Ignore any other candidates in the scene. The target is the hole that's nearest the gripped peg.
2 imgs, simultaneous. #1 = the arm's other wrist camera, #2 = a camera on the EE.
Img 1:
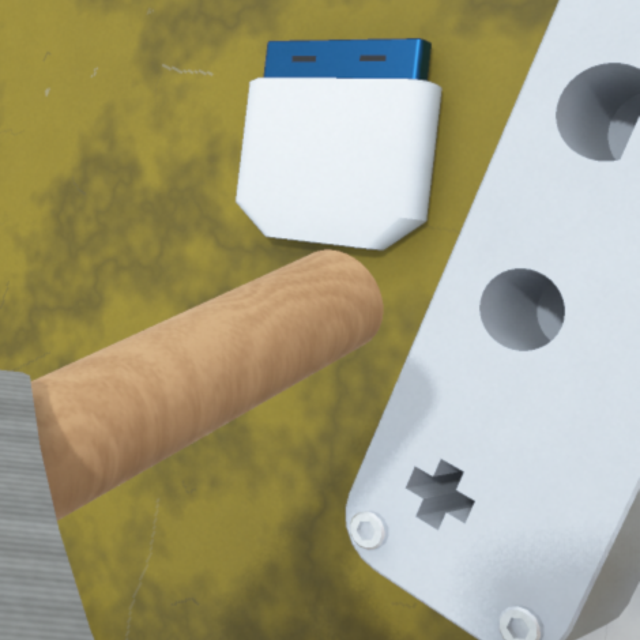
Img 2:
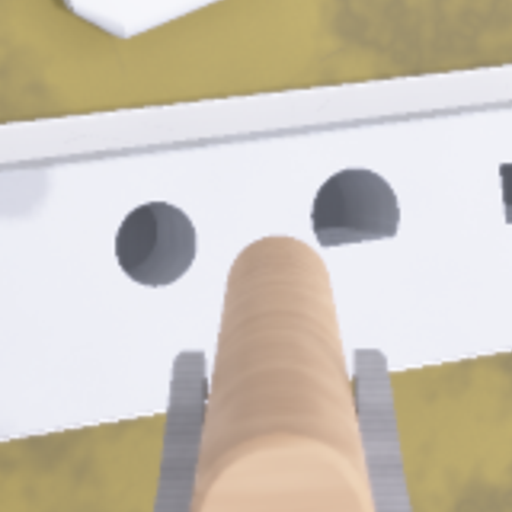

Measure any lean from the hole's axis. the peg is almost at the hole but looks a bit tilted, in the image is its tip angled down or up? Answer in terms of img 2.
its tip is angled up.
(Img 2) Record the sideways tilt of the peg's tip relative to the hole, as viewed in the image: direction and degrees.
Right, 18°
